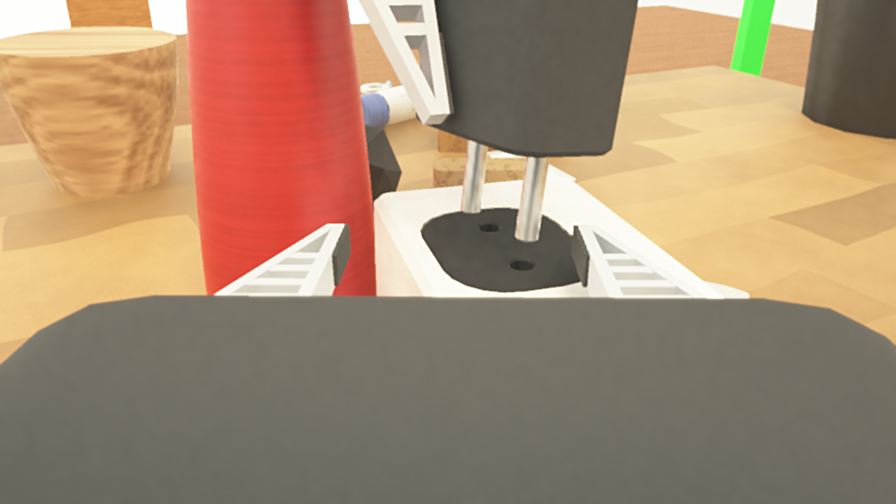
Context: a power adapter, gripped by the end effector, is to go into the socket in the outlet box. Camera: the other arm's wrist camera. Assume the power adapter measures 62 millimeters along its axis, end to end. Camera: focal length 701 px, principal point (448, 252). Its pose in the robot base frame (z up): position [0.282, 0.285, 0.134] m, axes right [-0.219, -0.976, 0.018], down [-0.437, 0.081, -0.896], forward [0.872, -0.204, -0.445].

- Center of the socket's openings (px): (504, 244)
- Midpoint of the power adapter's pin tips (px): (496, 225)
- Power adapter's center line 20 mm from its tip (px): (509, 126)
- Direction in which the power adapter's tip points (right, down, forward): [-0.10, 0.94, 0.32]
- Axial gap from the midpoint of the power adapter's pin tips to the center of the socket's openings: 7 mm
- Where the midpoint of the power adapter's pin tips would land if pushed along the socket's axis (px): (494, 258)
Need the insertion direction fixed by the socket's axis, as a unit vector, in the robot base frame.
[0.00, 0.00, -1.00]
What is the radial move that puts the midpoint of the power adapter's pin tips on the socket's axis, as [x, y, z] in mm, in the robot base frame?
[5.9, -3.9, 0.0]
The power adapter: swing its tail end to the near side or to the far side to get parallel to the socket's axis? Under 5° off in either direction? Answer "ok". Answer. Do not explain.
Near side
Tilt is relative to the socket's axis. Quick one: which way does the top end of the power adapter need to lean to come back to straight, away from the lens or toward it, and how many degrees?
Toward the lens, 8°
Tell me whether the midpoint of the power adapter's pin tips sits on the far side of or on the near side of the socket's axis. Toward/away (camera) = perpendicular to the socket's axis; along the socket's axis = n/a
Near side
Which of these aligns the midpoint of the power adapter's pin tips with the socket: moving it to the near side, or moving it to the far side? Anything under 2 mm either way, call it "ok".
Far side
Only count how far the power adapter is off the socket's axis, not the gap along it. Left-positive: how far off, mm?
2 mm
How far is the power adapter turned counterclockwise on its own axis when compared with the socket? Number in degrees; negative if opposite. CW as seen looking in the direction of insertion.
15
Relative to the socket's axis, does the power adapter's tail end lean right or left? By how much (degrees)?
4° right
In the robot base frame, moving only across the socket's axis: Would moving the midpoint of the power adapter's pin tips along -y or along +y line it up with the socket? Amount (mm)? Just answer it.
4 mm -y
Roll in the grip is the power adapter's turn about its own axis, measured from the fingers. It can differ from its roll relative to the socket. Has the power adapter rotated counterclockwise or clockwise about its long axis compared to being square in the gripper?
Counterclockwise
